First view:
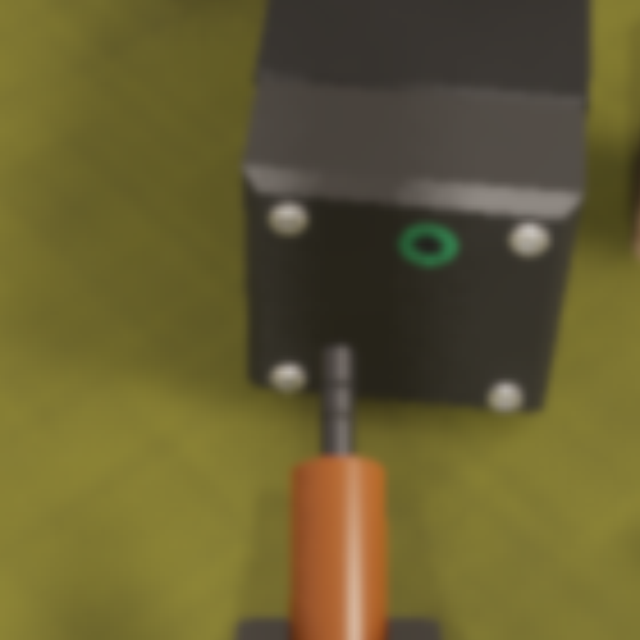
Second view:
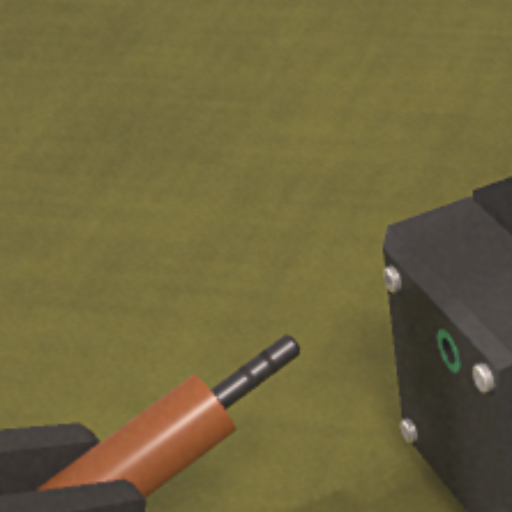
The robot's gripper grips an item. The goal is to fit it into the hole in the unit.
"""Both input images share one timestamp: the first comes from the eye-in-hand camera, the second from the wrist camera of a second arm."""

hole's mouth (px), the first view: (428, 245)
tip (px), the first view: (336, 348)
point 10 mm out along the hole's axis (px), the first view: (422, 312)
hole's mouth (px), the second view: (448, 350)
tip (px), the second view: (295, 342)
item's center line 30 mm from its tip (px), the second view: (121, 471)
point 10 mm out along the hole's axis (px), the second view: (386, 375)
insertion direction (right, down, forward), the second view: [0.89, -0.36, 0.30]
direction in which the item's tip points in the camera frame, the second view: [0.78, -0.60, 0.19]
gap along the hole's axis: 19.6 mm
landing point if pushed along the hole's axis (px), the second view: (418, 296)
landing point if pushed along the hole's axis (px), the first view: (353, 213)
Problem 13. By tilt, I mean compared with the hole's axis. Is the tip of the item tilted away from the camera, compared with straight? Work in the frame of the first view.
No
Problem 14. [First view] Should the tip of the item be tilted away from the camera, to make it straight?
Yes
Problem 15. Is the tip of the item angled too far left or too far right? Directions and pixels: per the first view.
Too far left
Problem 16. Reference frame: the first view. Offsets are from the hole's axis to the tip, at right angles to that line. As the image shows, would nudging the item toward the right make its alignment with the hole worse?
No
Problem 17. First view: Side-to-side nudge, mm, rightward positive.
8.8 mm
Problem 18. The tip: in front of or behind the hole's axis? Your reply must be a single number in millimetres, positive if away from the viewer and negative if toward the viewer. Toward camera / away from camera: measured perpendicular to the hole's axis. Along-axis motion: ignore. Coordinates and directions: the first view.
-4.0
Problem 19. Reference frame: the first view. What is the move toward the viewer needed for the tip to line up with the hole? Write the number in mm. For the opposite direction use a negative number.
-4.0
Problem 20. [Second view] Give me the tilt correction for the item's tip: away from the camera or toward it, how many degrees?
Away from the camera, 5°
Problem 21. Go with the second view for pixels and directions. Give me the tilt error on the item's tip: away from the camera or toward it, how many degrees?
Toward the camera, 5°
